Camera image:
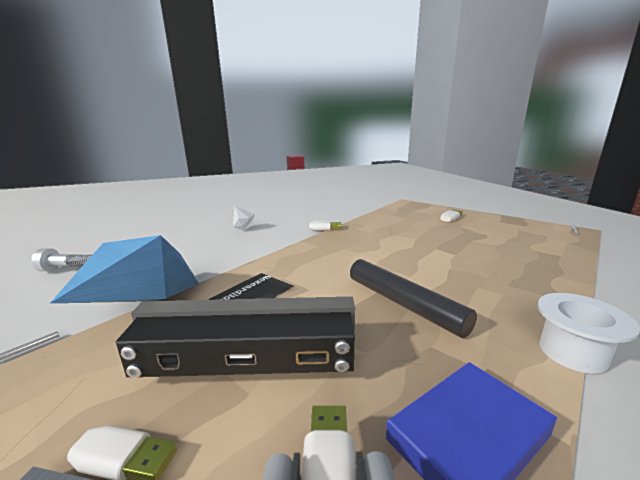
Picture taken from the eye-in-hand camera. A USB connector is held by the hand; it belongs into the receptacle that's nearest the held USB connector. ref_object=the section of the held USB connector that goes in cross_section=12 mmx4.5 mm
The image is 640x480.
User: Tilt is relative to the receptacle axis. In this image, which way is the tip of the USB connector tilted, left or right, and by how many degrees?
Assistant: Right, 3 degrees
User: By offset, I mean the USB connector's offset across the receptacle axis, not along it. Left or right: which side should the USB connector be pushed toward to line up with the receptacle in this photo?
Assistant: left
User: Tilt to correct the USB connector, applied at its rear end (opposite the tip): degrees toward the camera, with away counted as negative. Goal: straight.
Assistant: -3°
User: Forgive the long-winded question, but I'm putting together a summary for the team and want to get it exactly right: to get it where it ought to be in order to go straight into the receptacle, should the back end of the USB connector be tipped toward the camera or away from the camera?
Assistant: Away
